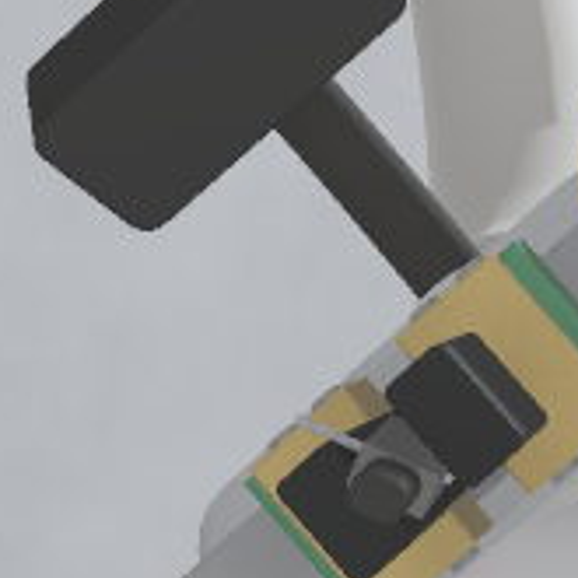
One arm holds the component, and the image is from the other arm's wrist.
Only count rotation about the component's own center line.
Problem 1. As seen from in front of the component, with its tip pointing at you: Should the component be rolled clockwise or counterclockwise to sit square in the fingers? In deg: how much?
Clockwise, 25°
